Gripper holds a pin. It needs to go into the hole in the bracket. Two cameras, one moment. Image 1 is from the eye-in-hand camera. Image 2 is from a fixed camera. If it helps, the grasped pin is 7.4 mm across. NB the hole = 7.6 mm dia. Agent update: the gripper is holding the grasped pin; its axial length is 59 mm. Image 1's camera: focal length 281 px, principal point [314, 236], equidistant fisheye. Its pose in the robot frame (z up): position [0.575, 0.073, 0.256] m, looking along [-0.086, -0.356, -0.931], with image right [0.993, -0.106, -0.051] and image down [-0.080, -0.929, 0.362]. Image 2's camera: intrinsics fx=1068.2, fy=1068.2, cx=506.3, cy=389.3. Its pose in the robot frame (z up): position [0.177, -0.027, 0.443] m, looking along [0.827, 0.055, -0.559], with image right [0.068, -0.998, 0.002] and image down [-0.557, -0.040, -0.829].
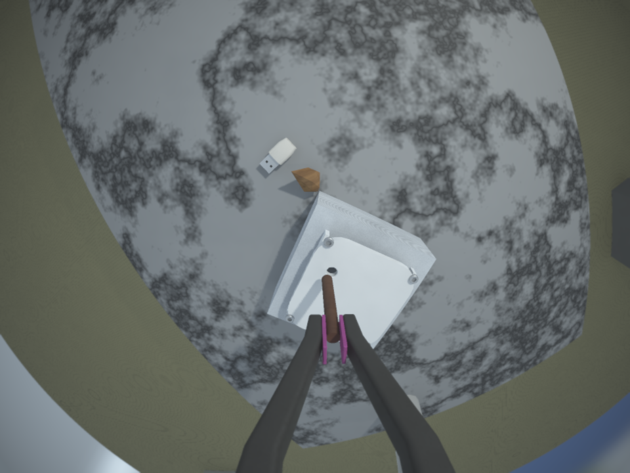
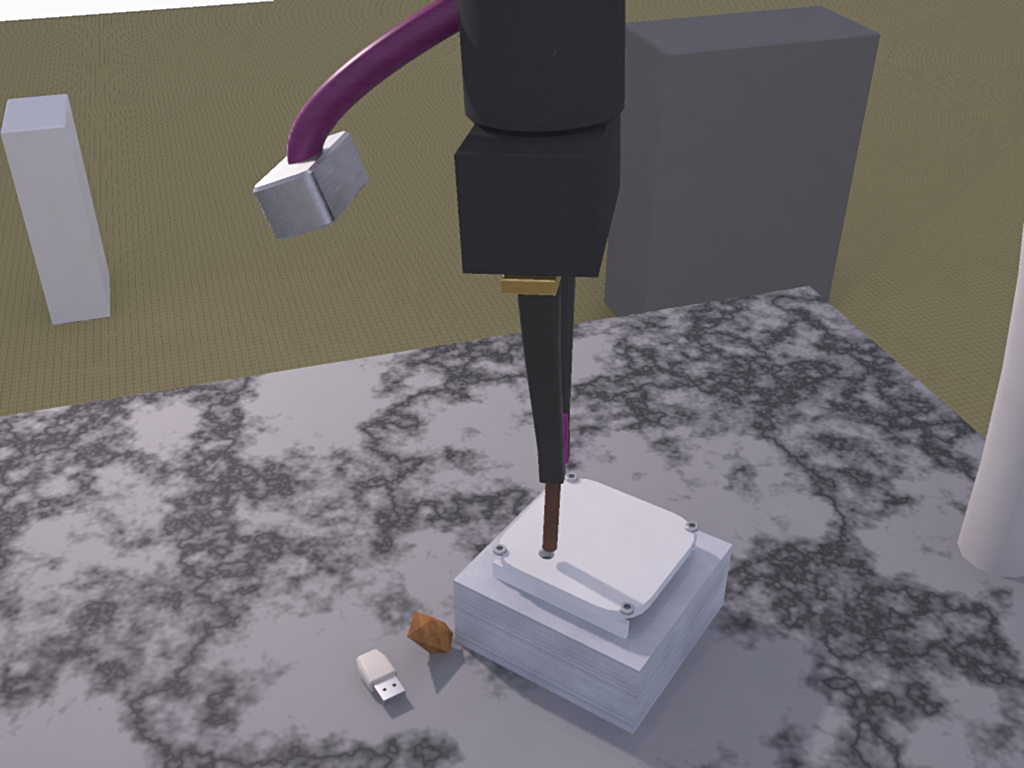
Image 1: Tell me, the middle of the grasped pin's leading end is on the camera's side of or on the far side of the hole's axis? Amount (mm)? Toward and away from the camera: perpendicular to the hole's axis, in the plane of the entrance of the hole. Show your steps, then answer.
Image 1: leading end at [326, 279], hole at [331, 272]
Image 2: leading end at [549, 547], hole at [547, 553]
Let g be the gap along the axis, d the offset away from image 1's camera, and s the offset to the right in image 1
s ≈ -3.3 mm
In image 1 it looks 4.7 mm out along the axis: 0.48 g + 0.88 d + 0.02 s = 4.7
In image 2 it looks 2.9 mm out along the axis: 0.74 g - 0.07 d + 0.67 s = 2.9
Solving: g = 7.1 mm, d = 1.6 mm
Final answer: Far side, 1.6 mm

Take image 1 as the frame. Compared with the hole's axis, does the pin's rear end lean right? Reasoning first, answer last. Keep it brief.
Leading end at [326, 279]
50 mm back along its center line: [332, 326]
If it were straight, that would be at [325, 326]
The difference has a component of 6.6 px right
At about 1.89 px/mm, that's 6.6 / 1.89 = 3.5 mm
Its rear end leans asin(3.5 / 50) = 4° that way, so its leading end points left
Final answer: Yes

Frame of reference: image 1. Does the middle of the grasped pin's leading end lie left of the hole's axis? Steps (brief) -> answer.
Leading end at [326, 279], hole at [331, 272]
Gap along the axis ≈ 7.1 mm
Pushed straight in, it lands at [327, 274]
Its miss has a component of 4.7 px left
Scale that way ≈ 1.42 px/mm
Offset = 4.7 / 1.42 = 3.3 mm
Final answer: Yes

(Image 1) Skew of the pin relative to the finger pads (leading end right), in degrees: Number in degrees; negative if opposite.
-1

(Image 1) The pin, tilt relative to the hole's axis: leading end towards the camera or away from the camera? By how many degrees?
Towards, 1 deg

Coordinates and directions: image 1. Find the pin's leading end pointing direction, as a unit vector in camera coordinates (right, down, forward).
[-0.02, -0.37, 0.93]

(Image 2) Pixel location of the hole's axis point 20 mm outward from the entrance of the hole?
[548, 522]

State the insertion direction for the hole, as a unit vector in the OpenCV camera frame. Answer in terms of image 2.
[0.00, 0.83, 0.56]

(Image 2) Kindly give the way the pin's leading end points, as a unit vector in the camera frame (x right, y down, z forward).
[-0.02, 0.86, 0.50]

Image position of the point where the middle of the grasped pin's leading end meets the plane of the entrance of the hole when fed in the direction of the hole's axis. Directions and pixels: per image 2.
[549, 558]
